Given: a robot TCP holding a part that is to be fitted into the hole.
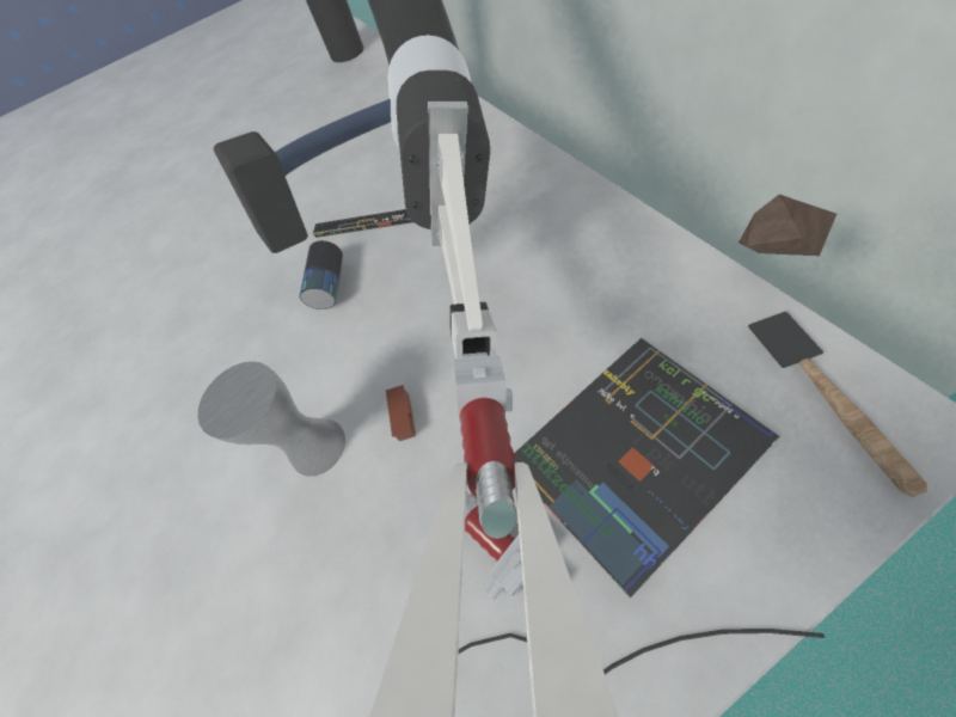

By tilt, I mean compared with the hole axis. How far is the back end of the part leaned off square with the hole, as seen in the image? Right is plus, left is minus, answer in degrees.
-3°

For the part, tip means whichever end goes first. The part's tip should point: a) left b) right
a

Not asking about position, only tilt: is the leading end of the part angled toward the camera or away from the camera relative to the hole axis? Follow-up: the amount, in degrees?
Away, 5 degrees

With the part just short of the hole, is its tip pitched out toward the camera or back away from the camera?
Back away from the camera

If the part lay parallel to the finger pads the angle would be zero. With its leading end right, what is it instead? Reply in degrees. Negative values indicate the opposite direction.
-7

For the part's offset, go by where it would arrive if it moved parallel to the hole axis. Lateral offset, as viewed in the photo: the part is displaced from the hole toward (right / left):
Left

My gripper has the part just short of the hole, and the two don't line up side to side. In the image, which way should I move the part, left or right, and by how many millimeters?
Right, 2.8 mm

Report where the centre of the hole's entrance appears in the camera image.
(476, 348)

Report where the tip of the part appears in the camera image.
(474, 364)

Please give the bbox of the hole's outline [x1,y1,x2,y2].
[462, 335, 490, 360]

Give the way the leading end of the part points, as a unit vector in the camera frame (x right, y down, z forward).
[-0.10, -0.58, 0.81]

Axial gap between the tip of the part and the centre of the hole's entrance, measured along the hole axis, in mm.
11.5 mm

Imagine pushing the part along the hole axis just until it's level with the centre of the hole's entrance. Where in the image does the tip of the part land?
(470, 349)
